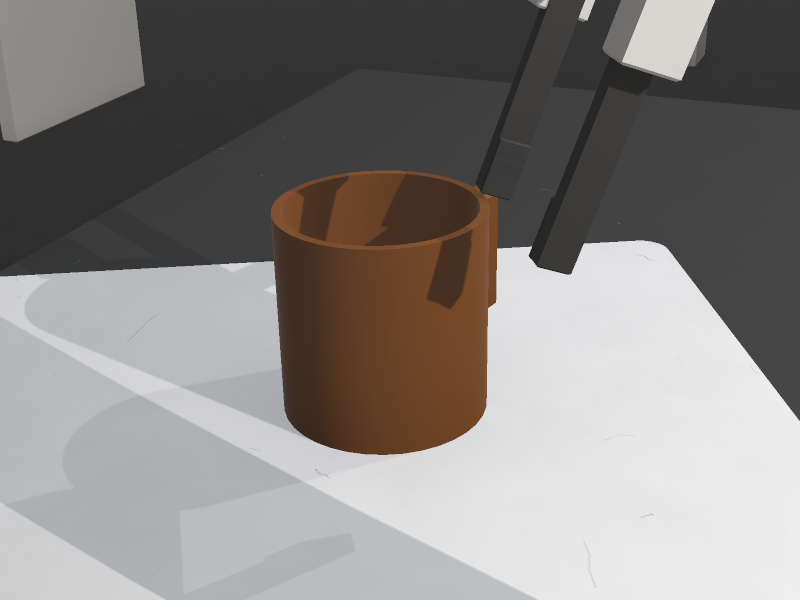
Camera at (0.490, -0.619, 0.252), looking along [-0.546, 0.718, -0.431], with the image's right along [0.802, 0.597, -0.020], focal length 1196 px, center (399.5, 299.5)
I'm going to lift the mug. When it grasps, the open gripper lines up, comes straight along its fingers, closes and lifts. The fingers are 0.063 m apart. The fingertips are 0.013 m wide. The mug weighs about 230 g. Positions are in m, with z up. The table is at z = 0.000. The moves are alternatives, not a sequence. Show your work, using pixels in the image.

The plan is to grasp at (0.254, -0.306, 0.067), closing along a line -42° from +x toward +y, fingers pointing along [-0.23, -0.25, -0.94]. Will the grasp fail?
Open fingertips: (386, 259) and (420, 331)
Their height above the table: 0.067 m
Way in: clear.
The fingers overlap it by 0.022 m from their tips.
Width at the pads: 0.005 m
Once gripped, the pads press on it about 5° from head-on.
Weight: about 230 g
Center of mass: (392, 317)
The pads can hold that.
Answer: No.

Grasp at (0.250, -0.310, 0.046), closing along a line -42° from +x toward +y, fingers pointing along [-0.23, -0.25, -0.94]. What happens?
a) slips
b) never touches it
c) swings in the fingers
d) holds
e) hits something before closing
Open fingertips: (375, 309) and (407, 387)
Their height above the table: 0.046 m
Way in: clear.
The fingers overlap it by 0.044 m from their tips.
Width at the pads: 0.004 m
Once gripped, the pads press on it about 10° from head-on.
Weight: about 230 g
Center of mass: (392, 317)
The pads can hold that.
Answer: d

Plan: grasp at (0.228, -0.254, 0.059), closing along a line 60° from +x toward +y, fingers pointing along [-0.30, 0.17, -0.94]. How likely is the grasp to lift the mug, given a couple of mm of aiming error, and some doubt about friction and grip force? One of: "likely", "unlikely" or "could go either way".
Open fingertips: (357, 265) and (497, 238)
Their height above the table: 0.059 m
Way in: clear.
The fingers overlap it by 0.031 m from their tips.
Width at the pads: 0.006 m
Once gripped, the pads press on it about 5° from head-on.
Weight: about 230 g
Center of mass: (392, 317)
The pads can hold that.
Answer: likely

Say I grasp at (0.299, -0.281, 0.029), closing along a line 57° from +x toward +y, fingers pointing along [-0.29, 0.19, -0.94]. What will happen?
Open fingertips: (464, 407) and (617, 375)
Their height above the table: 0.029 m
Way in: clear.
Between the pads: nothing. They close 0.019 m to the side of it.
Answer: The fingers miss it, and close on air.

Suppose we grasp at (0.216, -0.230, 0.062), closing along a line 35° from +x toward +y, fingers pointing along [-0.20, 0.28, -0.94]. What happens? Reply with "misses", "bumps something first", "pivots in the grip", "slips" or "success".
Open fingertips: (364, 220) and (512, 218)
Their height above the table: 0.062 m
Way in: a finger hits the mug at (339, 178).
Answer: bumps something first

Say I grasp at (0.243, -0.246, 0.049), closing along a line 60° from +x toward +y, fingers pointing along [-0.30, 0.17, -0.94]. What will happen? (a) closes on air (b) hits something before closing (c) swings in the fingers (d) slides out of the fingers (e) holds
Open fingertips: (399, 289) and (537, 261)
Their height above the table: 0.049 m
Way in: clear.
The fingers overlap it by 0.042 m from their tips.
Width at the pads: 0.005 m
Once gripped, the pads press on it about 10° from head-on.
Weight: about 230 g
Center of mass: (392, 317)
The pads can hold that.
Answer: e
